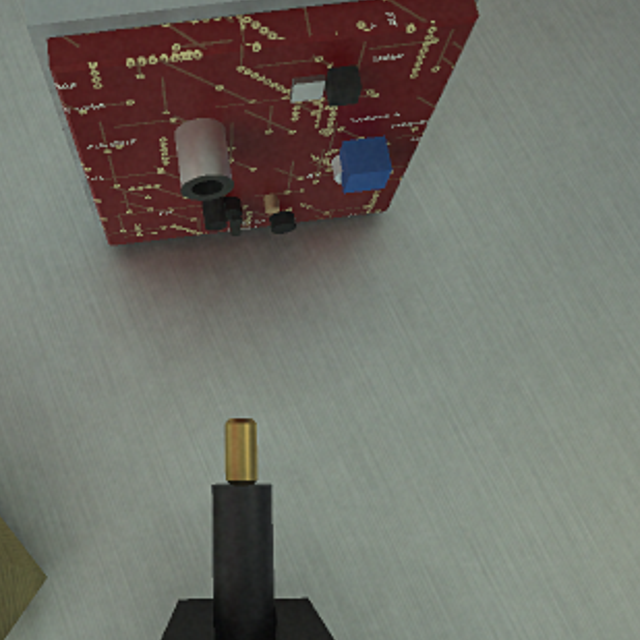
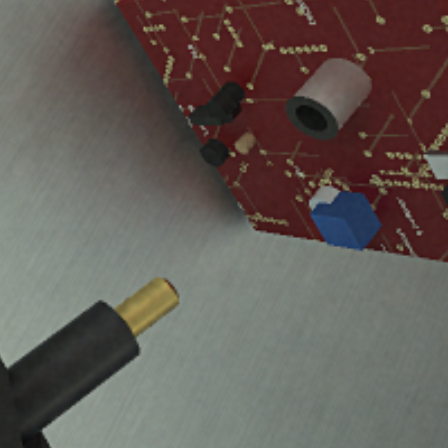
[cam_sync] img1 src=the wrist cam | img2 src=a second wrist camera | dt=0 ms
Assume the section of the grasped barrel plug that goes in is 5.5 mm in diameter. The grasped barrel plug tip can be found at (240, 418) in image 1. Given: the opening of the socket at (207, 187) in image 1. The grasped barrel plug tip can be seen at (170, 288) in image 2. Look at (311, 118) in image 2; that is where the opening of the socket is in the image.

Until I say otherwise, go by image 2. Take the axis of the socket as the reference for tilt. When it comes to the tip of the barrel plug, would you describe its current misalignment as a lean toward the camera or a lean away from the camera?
Toward

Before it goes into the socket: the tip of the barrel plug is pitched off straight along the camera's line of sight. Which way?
Toward the lens

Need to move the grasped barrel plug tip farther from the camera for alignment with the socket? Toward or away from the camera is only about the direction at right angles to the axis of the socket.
Yes

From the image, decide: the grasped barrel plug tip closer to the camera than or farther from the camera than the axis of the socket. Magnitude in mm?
1 mm closer

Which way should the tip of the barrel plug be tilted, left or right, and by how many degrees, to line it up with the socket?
Left, 11 degrees
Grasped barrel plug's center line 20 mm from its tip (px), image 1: (242, 539)
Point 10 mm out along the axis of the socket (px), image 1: (214, 236)
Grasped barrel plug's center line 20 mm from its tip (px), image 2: (73, 361)
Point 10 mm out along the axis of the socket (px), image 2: (281, 153)
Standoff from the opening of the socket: 44 mm
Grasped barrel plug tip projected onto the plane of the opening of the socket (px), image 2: (317, 118)
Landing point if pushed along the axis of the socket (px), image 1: (207, 184)
